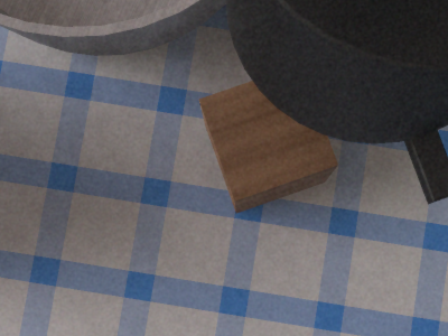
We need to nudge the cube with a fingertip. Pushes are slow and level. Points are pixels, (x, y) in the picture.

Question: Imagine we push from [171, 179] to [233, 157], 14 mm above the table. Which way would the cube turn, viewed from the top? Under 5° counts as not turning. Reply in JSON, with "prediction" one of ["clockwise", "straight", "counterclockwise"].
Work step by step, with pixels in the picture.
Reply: In the picture, it goes mostly right.
The center of mass is at [266, 143].
The push's line passes through the center of mass.
Pushing right, through the center of mass, slides it with almost no turn.
Answer: {"prediction": "straight"}
